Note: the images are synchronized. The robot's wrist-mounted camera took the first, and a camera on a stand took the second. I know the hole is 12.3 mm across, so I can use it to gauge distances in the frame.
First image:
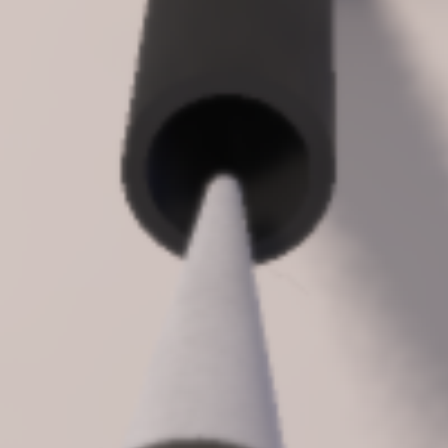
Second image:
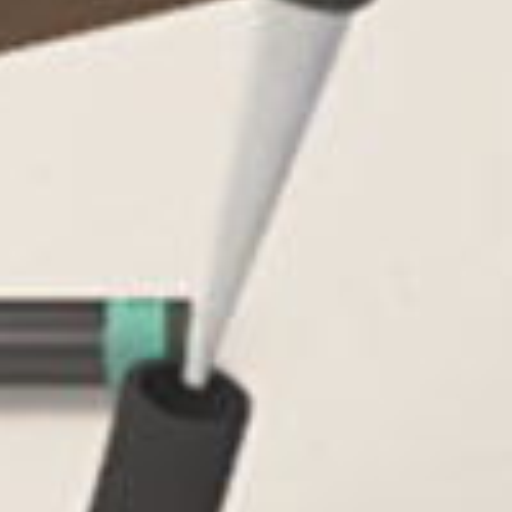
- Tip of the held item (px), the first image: [224, 191]
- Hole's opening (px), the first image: [228, 171]
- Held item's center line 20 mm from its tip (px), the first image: [215, 307]
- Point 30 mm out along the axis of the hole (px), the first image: [214, 349]
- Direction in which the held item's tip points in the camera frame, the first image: [0.06, -0.42, 0.91]
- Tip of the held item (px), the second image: [195, 380]
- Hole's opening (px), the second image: [188, 392]
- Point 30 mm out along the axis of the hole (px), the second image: [251, 174]
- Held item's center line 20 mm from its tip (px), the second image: [236, 235]
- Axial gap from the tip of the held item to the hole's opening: 2.3 mm
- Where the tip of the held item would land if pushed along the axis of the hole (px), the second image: [190, 396]
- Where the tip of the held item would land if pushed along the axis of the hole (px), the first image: [225, 179]

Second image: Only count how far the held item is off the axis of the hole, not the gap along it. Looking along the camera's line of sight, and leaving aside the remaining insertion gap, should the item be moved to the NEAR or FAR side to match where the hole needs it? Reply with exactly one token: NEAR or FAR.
FAR

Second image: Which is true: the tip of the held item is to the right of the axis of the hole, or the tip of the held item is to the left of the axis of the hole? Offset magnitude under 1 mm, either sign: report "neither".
neither
